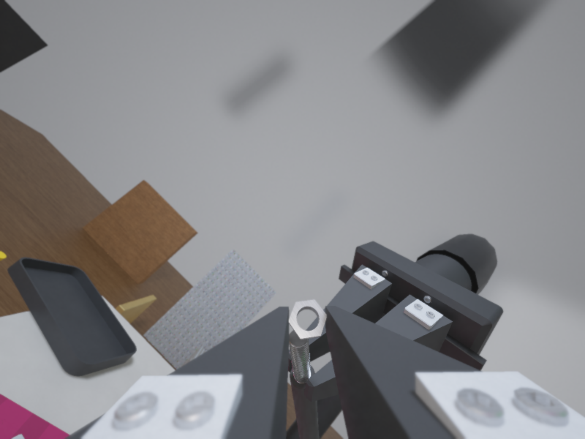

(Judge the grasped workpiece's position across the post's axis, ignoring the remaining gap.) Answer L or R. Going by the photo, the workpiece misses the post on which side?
R
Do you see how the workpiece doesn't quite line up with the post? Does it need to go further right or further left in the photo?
It needs to go further left.
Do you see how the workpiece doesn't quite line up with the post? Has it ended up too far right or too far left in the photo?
It's ended up too far right.
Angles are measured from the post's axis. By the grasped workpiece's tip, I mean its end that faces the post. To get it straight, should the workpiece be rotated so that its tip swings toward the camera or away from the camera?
Toward the camera
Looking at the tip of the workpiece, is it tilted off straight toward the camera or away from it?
Away
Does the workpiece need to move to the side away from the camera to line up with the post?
No
